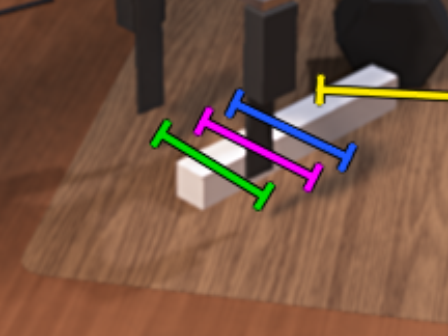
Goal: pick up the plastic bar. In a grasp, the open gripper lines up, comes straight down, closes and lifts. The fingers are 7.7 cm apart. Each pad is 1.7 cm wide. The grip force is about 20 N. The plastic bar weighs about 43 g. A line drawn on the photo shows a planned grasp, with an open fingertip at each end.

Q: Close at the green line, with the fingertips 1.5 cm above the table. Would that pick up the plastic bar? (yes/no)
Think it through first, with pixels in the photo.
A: Open fingertips: (160, 133) and (264, 196)
Way in: clear.
The fingers overlap it by 0.4 cm from their tips.
Width at the pads: 1.7 cm
Once gripped, the pads press on it head-on.
Weight: about 43 g
Center of mass: (291, 133), 5.6 cm horizontally from the middle of where it's gripped
The pads can hold that.
Answer: yes
